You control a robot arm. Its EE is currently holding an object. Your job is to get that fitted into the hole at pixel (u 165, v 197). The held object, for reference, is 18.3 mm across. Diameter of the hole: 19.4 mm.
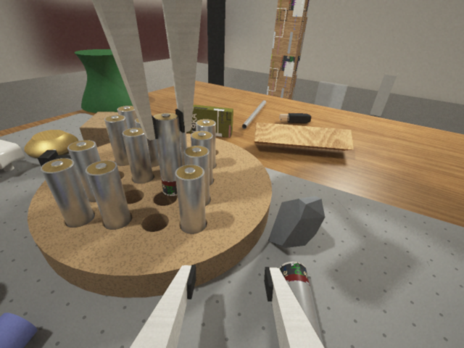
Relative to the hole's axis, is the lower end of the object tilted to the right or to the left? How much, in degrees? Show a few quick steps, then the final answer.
Lower end at (173, 190)
50 mm back along its center line: (167, 135)
If it were straight, that would be at (167, 137)
The difference has a component of 0.8 px to the right
At about 1.35 px/mm, that's 0.8 / 1.35 = 0.6 mm
Its top leans asin(0.6 / 50) = 1° that way, so its lower end points to the left
So: 1 deg left
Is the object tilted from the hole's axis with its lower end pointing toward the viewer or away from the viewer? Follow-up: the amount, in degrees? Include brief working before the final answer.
Lower end at (173, 190)
50 mm back along its center line: (167, 135)
If it were straight, that would be at (167, 137)
The difference has a component of 1.5 px away from the viewer
At about 0.55 px/mm, that's 1.5 / 0.55 = 2.7 mm
Its top leans asin(2.7 / 50) = 3° that way, so its lower end points toward the viewer
So: 3 deg toward
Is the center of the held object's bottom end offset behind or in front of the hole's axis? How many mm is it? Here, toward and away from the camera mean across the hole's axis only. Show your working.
Lower end at (173, 190), hole at (165, 197)
Gap along the axis ≈ 0.6 mm
Pushed straight in, it lands at (173, 190)
Its miss has a component of 5.9 px away from the viewer
Scale that way ≈ 0.71 px/mm
Offset = 5.9 / 0.71 = 8.3 mm
So: 8.3 mm behind
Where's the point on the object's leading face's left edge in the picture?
(162, 191)
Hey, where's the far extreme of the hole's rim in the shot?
(164, 190)
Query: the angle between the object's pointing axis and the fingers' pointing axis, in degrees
4
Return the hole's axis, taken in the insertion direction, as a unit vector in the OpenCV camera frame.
[-0.04, 0.83, 0.56]
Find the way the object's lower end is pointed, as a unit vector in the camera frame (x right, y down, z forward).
[-0.03, 0.86, 0.52]
